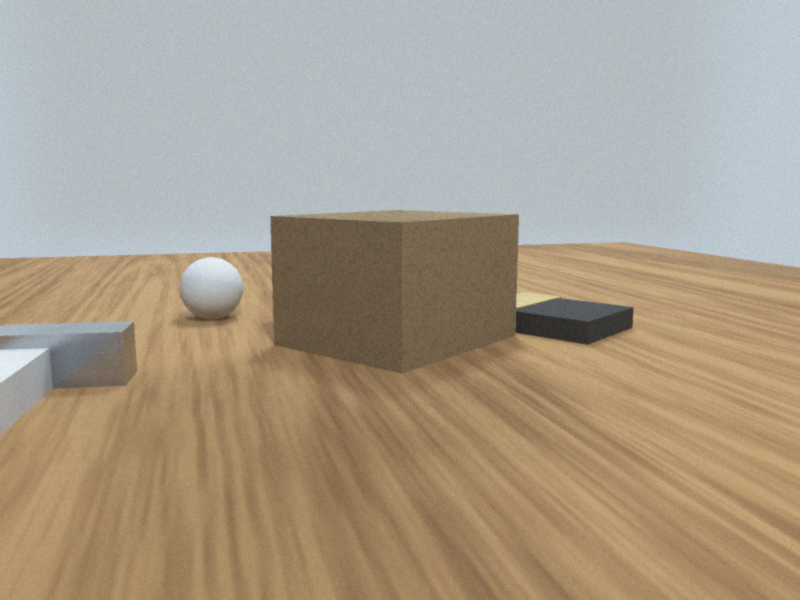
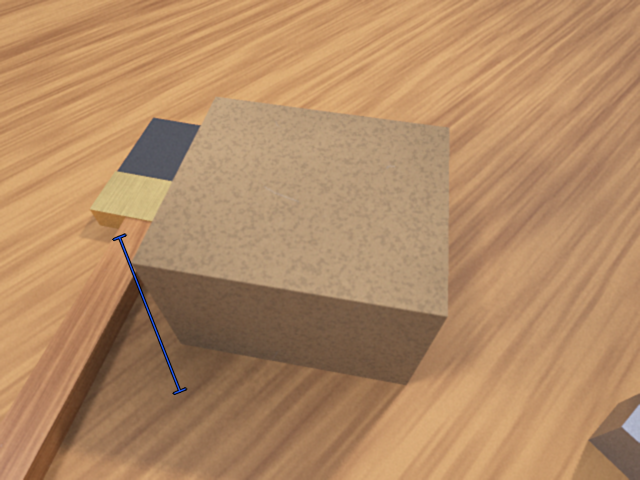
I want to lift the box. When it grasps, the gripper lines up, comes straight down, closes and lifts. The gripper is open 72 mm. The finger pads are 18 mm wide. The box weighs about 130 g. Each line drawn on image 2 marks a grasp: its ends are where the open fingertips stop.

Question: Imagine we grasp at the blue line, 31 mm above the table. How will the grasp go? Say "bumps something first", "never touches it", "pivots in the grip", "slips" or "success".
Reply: slips
